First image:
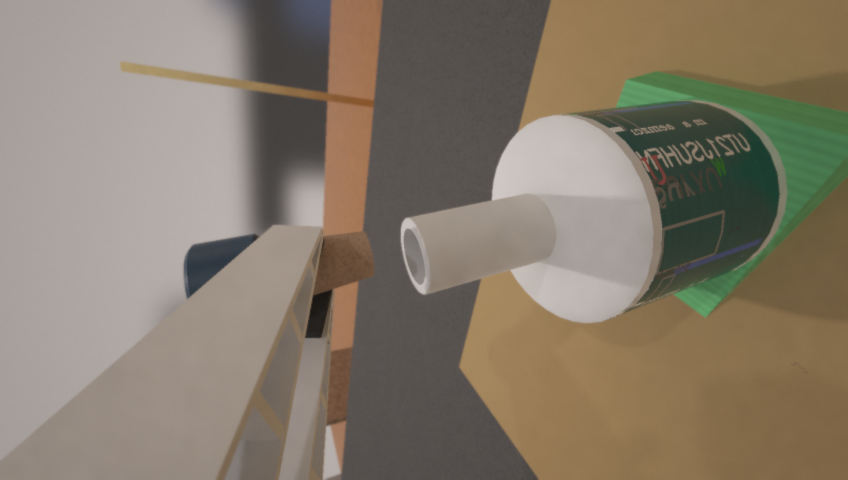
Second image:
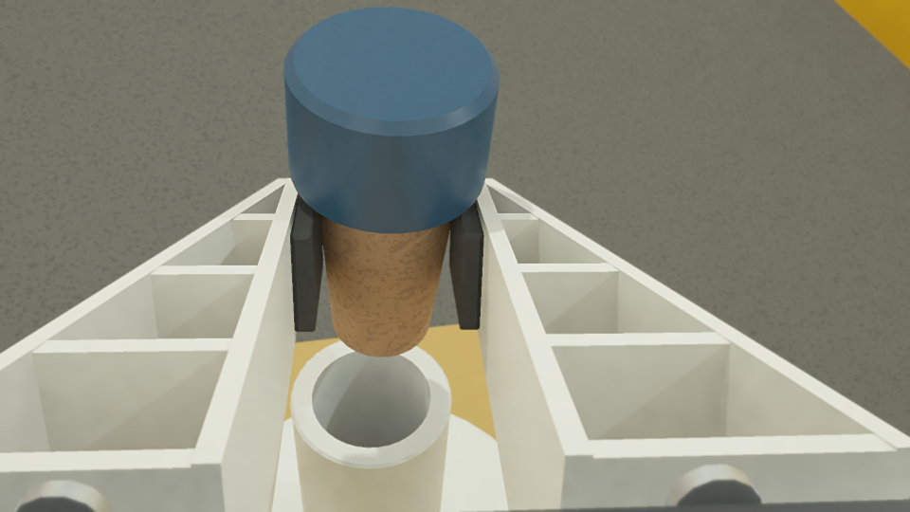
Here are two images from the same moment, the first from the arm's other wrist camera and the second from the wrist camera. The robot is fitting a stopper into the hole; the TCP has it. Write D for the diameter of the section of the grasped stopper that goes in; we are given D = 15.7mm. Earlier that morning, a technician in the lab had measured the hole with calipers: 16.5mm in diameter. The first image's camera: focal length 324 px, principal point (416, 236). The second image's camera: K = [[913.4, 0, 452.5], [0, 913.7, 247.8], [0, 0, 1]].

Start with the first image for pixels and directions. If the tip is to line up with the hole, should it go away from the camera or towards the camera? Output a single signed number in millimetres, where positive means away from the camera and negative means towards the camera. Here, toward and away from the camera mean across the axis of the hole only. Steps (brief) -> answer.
The first image: tip at (367, 253), hole at (413, 256)
The second image: tip at (381, 318), hole at (371, 396)
Let g be the gap along the axis, d the offset away from the first image's camera, and s the offset downward in the first image
s ≈ -3.7 mm
In the first image it looks 12.2 mm out along the axis: 0.96 g + 0.28 d + 0.01 s = 12.2
In the second image it looks 1.3 mm across the axis (right is positive): -0.74 d - 0.67 s = 1.3
Solving: g = 12.3 mm, d = 1.6 mm
So: -1.6
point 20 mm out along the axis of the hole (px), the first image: (343, 273)
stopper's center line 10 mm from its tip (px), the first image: (331, 261)
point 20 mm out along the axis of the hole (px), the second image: (370, 302)
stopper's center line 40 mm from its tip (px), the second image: (393, 65)
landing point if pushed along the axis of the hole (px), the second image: (380, 373)
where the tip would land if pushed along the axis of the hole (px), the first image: (408, 244)
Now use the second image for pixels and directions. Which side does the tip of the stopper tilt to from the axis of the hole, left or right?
left
